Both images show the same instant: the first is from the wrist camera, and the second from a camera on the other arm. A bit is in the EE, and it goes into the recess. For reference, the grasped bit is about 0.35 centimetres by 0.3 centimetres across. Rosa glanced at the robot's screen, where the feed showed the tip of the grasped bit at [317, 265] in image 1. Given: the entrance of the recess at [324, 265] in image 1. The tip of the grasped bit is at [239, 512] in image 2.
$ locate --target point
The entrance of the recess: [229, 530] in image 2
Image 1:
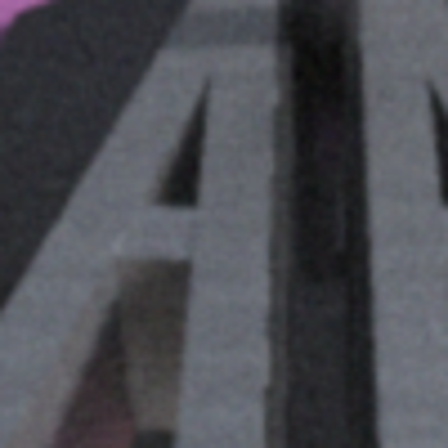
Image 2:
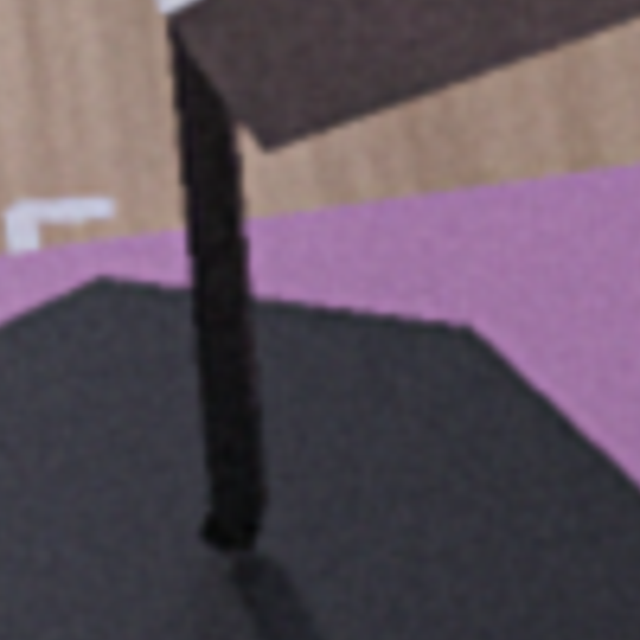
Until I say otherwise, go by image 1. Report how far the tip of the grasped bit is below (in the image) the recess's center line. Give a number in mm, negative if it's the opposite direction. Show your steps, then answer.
Tip at [317, 265], recess at [324, 265]
Gap along the axis ≈ 1.8 mm
Pushed straight in, it lands at [319, 270]
Its miss has a component of 4.5 px down in the image
Scale that way ≈ 11.63 px/mm
Offset = 4.5 / 11.63 = 0.4 mm
Answer: 0.4

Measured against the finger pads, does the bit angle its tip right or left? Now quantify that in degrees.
0°

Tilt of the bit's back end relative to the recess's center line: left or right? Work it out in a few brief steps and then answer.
Tip at [317, 265]
30 mm back along its center line: [318, 114]
If it were straight, that would be at [274, 159]
The difference has a component of 42.9 px right
At about 15.84 px/mm, that's 42.9 / 15.84 = 2.7 mm
Its back end leans asin(2.7 / 30) = 5° that way, so its tip points left
Answer: right

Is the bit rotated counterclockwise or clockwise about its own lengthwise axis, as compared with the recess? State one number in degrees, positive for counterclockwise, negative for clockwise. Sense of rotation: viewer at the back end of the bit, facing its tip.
0

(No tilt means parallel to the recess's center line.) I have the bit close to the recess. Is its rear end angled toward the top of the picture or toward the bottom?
Top
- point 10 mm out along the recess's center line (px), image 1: [312, 237]
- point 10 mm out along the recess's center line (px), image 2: [239, 407]
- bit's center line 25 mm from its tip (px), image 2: [210, 167]
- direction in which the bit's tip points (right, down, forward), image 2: [0.14, 0.65, 0.75]
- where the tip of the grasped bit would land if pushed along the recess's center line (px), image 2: [237, 534]

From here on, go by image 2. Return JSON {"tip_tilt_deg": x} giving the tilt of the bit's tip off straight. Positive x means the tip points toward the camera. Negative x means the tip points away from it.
{"tip_tilt_deg": 3}

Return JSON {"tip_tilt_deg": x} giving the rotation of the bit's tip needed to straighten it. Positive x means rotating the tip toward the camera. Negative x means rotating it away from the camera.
{"tip_tilt_deg": -3}
